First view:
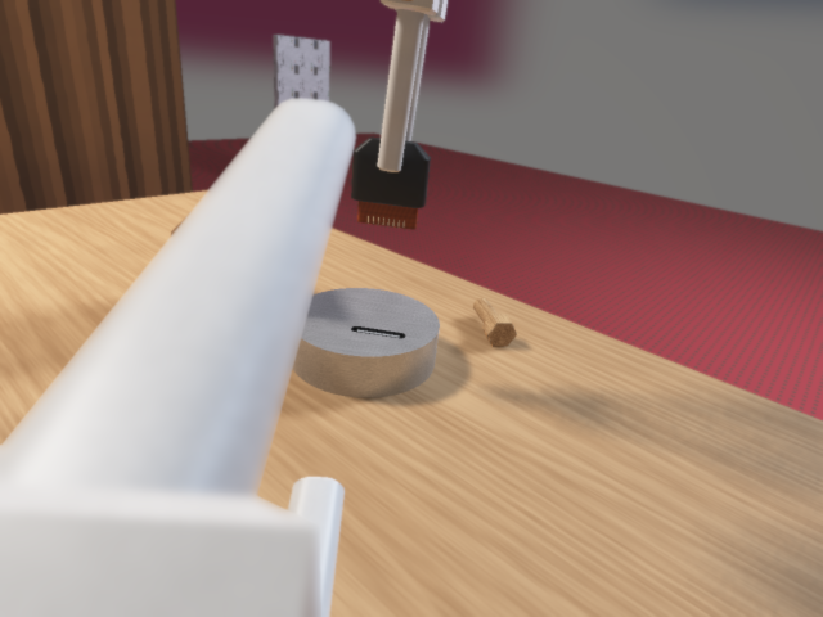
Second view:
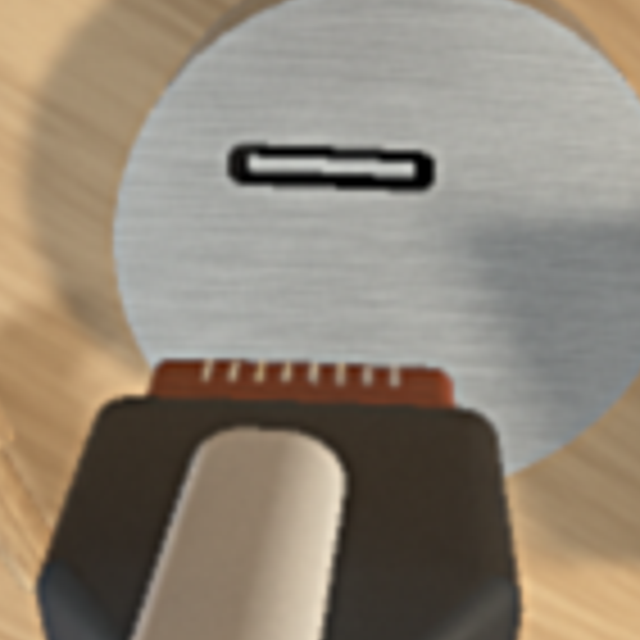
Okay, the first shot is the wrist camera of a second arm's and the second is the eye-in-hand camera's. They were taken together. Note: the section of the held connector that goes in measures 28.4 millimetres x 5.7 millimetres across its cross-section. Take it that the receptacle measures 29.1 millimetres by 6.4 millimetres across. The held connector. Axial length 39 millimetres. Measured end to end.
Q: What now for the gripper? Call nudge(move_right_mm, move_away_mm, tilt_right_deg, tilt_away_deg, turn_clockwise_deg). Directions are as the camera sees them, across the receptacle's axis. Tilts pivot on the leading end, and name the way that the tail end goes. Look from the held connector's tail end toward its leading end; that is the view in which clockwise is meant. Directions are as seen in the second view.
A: nudge(0.3, -0.1, 0, 0, 0)
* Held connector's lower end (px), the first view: [386, 224]
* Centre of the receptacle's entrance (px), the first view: [378, 332]
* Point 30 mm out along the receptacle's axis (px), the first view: [382, 279]
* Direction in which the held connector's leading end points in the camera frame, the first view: [-0.09, 0.90, 0.43]
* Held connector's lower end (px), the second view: [301, 386]
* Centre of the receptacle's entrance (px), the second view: [331, 167]
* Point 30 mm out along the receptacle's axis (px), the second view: [319, 258]
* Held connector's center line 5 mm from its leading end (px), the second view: [298, 415]
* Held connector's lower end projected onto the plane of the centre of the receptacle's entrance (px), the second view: [328, 168]
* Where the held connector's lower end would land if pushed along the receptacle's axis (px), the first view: [379, 332]
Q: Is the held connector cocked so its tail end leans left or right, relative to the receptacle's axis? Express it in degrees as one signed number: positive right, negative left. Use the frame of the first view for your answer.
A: 0
